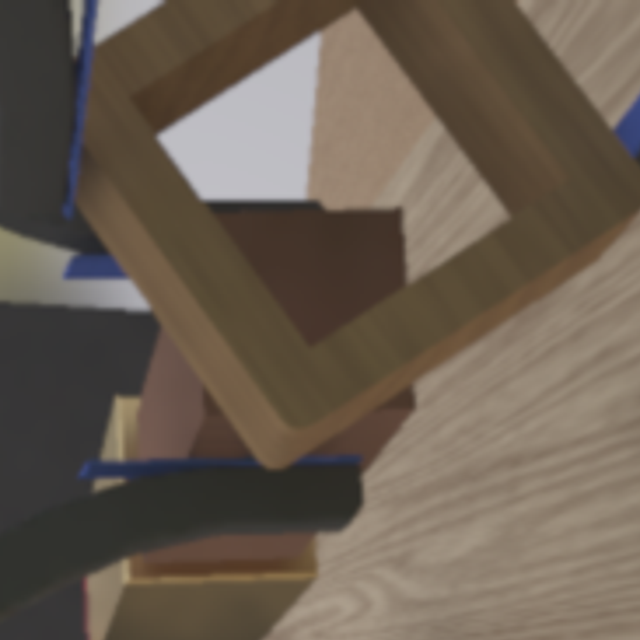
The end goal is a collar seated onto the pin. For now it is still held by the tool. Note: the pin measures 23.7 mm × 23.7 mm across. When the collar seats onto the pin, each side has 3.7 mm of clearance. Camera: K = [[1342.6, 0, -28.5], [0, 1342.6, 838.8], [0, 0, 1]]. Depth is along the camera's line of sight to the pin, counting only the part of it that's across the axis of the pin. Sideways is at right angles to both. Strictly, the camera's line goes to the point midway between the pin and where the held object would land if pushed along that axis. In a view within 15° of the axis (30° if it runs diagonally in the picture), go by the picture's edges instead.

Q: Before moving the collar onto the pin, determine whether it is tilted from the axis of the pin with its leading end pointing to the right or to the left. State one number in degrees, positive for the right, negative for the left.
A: 0
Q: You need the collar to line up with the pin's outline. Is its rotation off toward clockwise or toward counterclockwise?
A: It's off toward counterclockwise.
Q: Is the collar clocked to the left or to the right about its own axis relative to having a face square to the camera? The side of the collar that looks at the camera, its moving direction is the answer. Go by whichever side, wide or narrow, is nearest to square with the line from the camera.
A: Left
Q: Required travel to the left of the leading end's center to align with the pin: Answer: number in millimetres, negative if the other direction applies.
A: -4
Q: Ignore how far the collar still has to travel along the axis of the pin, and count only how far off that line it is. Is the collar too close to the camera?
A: No.
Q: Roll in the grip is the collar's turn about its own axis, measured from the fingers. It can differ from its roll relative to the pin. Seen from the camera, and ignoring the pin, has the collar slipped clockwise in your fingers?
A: No
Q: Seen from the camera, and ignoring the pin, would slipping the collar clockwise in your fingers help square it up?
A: Yes
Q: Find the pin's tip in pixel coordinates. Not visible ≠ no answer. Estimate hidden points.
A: (304,310)
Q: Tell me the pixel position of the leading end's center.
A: (320,199)
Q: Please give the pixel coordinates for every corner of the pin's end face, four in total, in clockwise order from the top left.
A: (193,214), (402,206), (416,408), (204,416)
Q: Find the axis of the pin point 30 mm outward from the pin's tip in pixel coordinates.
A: (384,150)
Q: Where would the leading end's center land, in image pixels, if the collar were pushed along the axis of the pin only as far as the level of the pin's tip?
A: (301,243)
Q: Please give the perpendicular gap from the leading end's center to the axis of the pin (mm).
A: 8
